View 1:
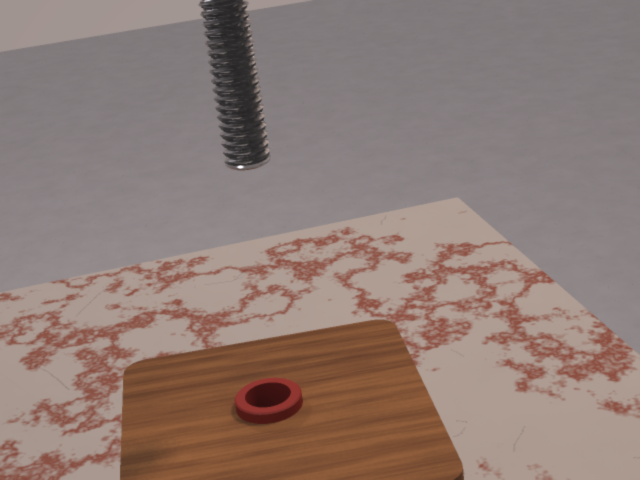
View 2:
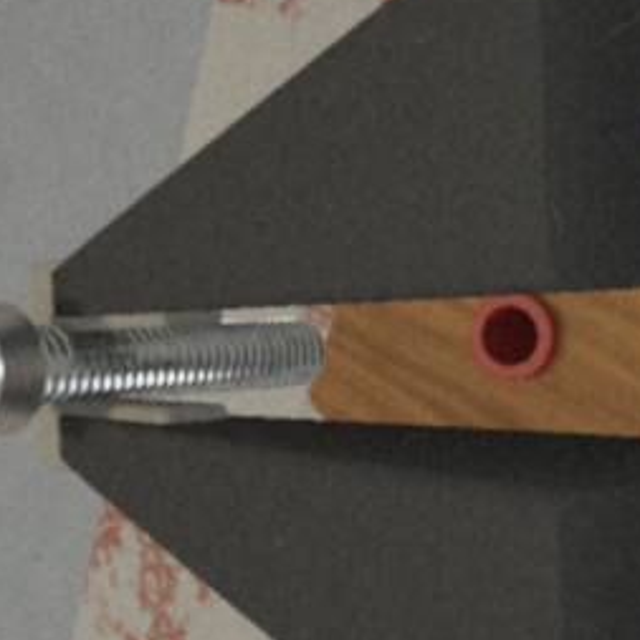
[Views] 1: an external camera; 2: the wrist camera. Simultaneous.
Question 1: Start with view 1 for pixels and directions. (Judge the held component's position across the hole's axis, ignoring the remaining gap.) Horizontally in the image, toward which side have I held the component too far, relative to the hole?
The right.

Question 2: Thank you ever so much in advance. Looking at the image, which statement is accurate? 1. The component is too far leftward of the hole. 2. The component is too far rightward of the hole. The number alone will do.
2

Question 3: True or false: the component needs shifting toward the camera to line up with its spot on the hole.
True

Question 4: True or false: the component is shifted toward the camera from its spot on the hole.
False

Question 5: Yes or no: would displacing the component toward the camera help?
Yes

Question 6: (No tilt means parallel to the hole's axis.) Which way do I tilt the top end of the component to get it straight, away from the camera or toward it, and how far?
Away from the camera, 2 degrees

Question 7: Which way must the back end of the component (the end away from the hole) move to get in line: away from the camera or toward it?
Away from the camera

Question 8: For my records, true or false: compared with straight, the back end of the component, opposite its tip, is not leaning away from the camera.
True
